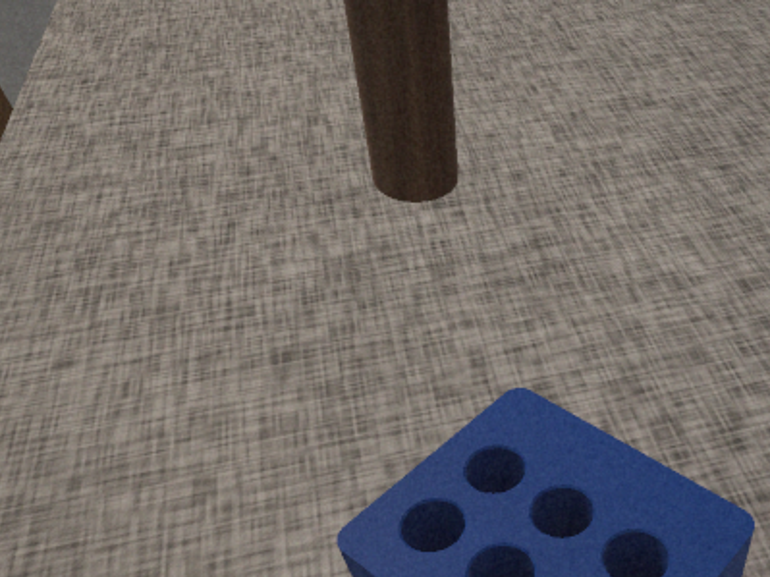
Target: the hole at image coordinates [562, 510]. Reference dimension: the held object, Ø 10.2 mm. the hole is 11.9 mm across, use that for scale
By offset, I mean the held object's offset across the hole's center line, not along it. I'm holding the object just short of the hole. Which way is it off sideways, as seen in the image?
Left.
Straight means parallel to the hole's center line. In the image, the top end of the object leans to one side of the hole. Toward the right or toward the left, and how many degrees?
Toward the right, 5°
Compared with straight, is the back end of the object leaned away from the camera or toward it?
Toward the camera
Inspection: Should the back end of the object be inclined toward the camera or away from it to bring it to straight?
The back end should be inclined 5° away from the camera.
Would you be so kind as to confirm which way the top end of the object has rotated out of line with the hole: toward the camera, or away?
Toward
